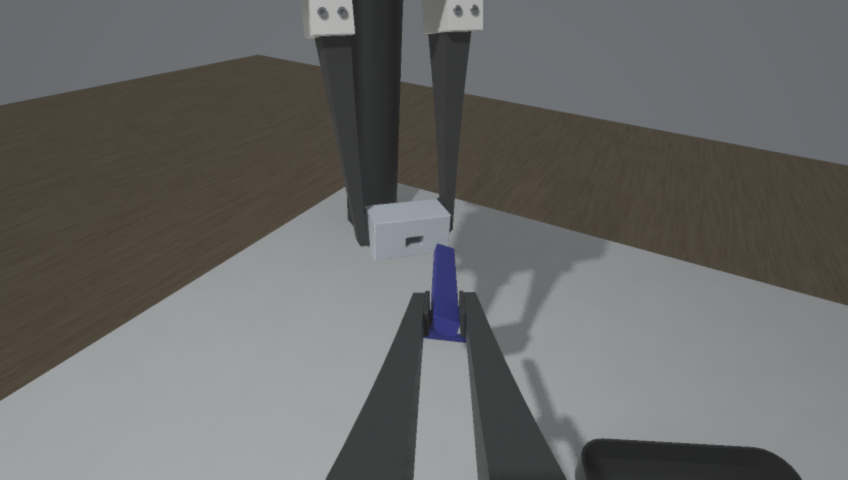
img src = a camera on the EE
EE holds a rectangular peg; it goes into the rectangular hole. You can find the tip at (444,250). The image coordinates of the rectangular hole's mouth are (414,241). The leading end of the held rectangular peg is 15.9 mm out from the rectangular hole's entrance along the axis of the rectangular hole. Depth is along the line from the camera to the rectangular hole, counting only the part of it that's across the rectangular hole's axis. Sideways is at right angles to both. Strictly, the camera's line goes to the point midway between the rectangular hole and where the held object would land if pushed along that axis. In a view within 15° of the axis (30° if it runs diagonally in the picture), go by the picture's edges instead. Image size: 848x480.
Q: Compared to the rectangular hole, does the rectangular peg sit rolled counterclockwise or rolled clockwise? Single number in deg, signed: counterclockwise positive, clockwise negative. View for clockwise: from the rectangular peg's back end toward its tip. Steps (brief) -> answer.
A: Across its tip, its midline runs from (435,247) to (453,253)
Matched to the rectangular hole, that would run from (434,250) to (453,250)
So it's rolled about 17° clockwise
=> -17
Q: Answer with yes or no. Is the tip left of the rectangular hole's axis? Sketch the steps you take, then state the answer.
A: Tip at (444,250), rectangular hole at (414,241)
Gap along the axis ≈ 15.9 mm
Pushed straight in, it lands at (433,235)
Its miss has a component of 18.6 px right
Scale that way ≈ 1.96 px/mm
Offset = 18.6 / 1.96 = 9.5 mm
=> no
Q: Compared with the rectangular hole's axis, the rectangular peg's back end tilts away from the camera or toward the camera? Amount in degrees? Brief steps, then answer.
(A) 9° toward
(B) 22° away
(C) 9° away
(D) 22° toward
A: Tip at (444,250)
50 mm back along its center line: (444,289)
If it were straight, that would be at (488,310)
The difference has a component of 34.9 px toward the camera
At about 1.9 px/mm, that's 34.9 / 1.9 = 18.4 mm
Its back end leans asin(18.4 / 50) = 22° that way, so its tip points away from the camera
=> D
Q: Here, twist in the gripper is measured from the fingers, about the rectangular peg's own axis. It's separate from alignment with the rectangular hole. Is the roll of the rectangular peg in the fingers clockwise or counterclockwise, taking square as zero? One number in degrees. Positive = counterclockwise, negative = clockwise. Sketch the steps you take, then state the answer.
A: Across its tip, its midline runs from (435,247) to (453,253)
Square in the fingers, that would run from (434,250) to (453,250)
So it's rolled about 19° clockwise
=> -19
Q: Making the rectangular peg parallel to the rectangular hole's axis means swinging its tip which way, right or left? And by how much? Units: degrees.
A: left, 11°
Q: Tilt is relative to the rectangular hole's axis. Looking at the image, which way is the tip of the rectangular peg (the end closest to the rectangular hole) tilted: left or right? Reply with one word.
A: right
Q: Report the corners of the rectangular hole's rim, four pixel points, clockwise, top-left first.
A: (405,237), (423,235), (423,245), (405,248)
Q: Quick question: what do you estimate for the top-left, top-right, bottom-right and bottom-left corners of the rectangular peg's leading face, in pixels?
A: (436,242), (454,248), (451,258), (433,252)
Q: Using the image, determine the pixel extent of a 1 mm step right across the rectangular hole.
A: 2.0
